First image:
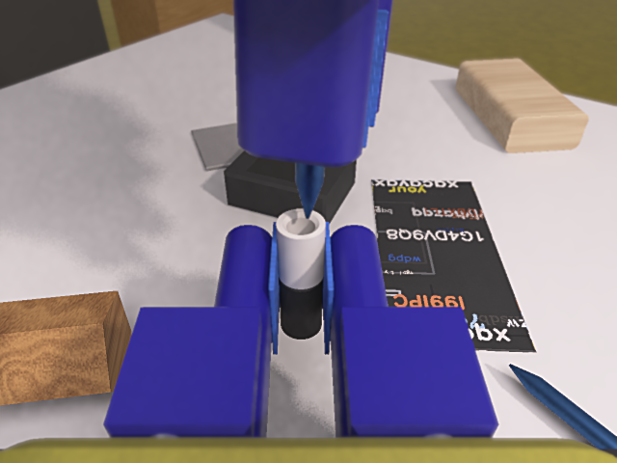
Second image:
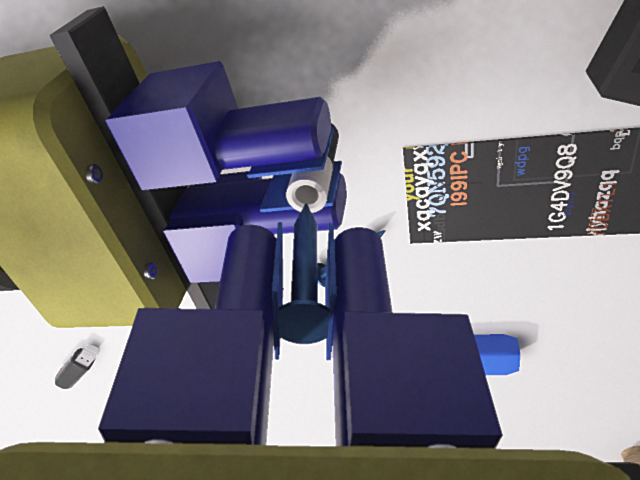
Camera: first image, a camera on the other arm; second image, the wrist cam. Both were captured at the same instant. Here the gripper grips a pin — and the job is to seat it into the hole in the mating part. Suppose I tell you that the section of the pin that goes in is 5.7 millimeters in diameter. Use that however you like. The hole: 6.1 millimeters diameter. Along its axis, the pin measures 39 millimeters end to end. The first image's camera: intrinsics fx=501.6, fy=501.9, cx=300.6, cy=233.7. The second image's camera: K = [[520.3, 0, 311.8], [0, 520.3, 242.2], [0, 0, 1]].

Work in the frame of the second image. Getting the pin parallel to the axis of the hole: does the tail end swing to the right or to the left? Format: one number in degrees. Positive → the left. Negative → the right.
8

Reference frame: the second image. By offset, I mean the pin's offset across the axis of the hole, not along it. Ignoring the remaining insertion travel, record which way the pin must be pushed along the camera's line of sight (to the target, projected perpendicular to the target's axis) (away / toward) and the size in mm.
Toward, 1.3 mm

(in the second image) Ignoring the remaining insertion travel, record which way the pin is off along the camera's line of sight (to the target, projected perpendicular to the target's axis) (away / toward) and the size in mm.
Away, 1.3 mm
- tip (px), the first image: (307, 217)
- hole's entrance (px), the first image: (300, 223)
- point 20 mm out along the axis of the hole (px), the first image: (300, 138)
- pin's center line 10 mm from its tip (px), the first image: (309, 173)
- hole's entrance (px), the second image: (306, 196)
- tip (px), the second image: (306, 204)
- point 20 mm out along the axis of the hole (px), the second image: (293, 248)
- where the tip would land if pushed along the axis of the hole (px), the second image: (307, 201)
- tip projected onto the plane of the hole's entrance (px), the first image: (307, 223)
